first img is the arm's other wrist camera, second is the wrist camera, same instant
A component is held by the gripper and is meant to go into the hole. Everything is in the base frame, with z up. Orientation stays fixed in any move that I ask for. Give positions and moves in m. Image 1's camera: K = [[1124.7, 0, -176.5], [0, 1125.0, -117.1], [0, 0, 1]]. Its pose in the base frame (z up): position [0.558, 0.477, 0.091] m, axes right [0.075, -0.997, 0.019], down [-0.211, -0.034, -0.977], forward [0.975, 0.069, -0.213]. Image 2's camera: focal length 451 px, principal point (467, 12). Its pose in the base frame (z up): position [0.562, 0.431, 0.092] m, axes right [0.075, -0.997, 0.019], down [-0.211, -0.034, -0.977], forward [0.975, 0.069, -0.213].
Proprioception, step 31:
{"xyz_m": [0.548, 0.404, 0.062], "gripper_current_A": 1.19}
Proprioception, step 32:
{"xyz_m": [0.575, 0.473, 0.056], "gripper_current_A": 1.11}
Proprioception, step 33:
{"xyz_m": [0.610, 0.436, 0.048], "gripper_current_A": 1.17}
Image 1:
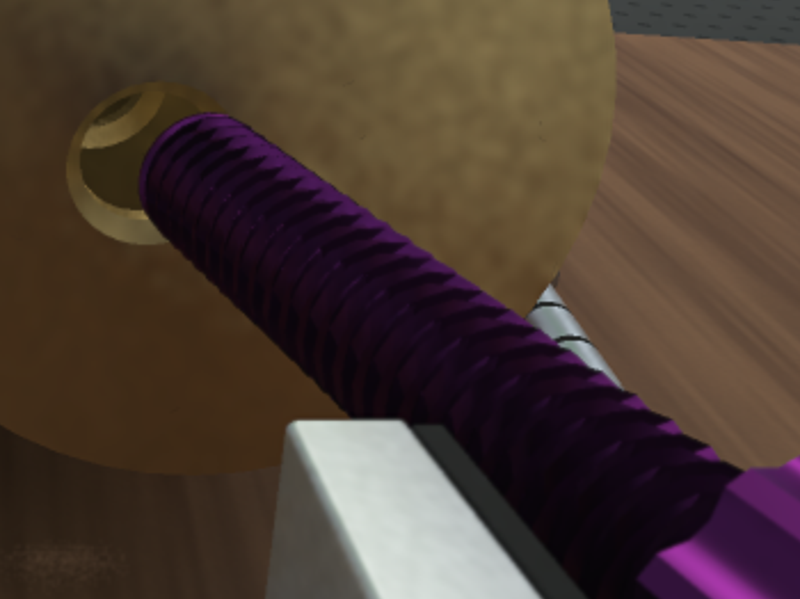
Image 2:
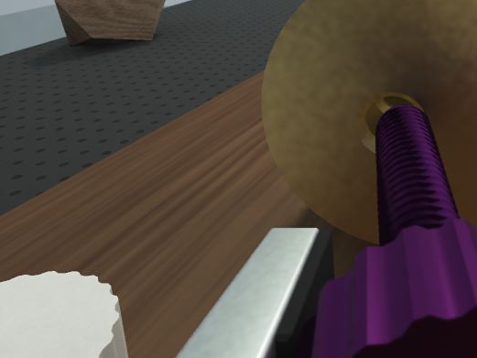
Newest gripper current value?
1.17 A
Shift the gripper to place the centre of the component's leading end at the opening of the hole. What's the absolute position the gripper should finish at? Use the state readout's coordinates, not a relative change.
[0.613, 0.439, 0.047]
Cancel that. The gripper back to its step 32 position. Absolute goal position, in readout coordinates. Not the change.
[0.575, 0.473, 0.056]
